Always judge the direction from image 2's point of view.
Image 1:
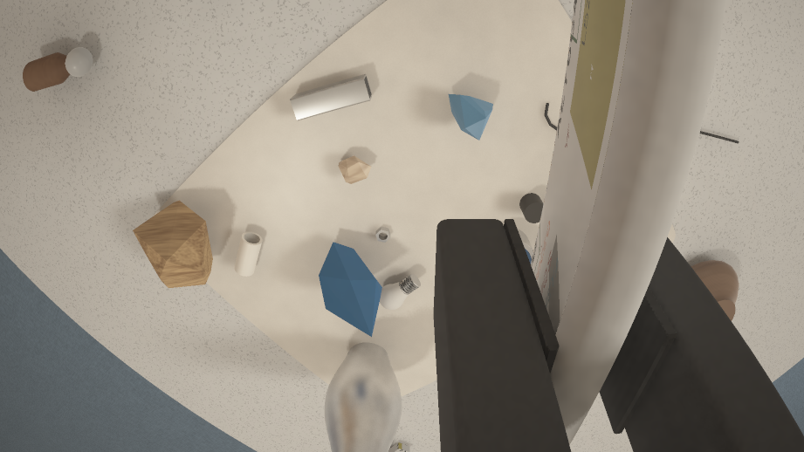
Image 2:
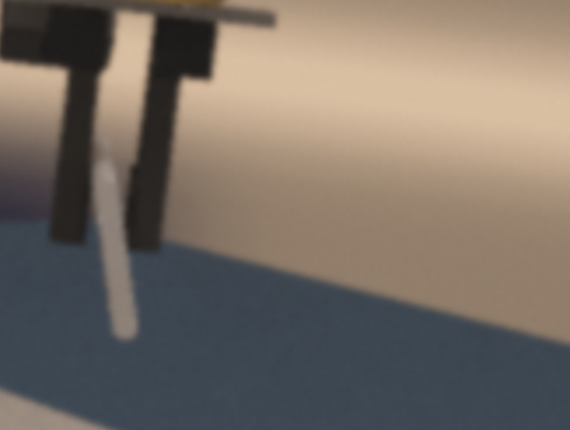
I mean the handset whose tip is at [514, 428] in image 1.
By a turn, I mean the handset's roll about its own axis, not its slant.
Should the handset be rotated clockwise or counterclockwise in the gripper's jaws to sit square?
Clockwise
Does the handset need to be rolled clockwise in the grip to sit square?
Yes
